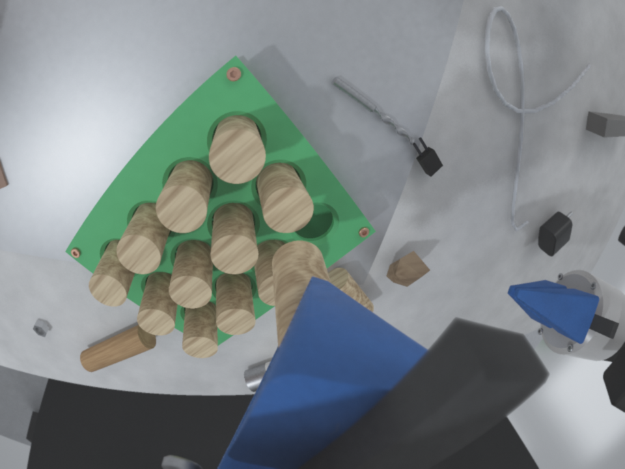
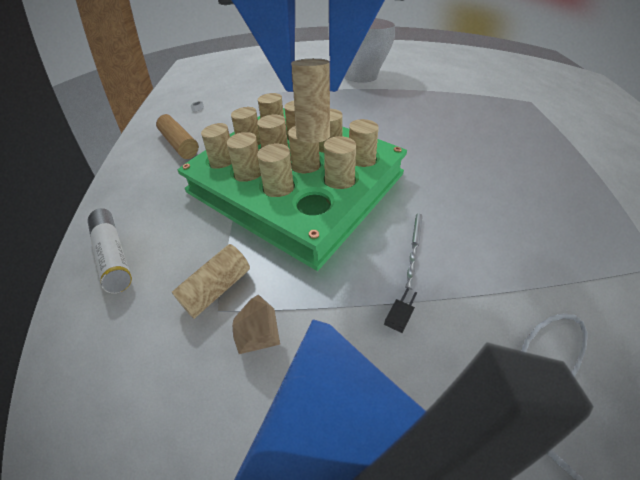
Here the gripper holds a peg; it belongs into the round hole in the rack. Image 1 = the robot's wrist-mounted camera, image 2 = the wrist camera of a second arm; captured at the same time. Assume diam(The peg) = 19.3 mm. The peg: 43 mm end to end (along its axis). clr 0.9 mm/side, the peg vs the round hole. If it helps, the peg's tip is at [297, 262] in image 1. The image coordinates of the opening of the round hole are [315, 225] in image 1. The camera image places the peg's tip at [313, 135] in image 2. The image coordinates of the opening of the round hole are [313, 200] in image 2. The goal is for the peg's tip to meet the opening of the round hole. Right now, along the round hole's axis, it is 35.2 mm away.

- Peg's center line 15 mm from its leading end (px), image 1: [302, 288]
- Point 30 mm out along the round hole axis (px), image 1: [333, 261]
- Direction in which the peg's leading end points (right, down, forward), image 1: [-0.15, -0.49, 0.86]
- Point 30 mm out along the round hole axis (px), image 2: [310, 159]
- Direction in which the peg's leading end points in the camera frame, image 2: [0.02, 0.71, 0.70]
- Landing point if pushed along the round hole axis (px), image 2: [315, 182]
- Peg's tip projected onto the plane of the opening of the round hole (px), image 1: [282, 218]
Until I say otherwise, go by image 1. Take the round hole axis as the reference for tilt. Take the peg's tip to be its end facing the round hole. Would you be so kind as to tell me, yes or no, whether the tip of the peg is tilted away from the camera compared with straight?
Yes
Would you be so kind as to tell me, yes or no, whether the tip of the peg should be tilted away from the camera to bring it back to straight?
No
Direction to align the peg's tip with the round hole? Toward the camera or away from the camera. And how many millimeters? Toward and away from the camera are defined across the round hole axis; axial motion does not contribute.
Away, 11 mm
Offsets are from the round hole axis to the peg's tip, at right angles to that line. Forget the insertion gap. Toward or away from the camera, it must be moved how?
Away from the camera
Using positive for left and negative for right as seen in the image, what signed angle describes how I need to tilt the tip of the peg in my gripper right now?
5°
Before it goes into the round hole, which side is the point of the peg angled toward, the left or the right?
It's angled toward the right.
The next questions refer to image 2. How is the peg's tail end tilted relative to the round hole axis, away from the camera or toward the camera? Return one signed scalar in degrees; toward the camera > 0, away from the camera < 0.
-6
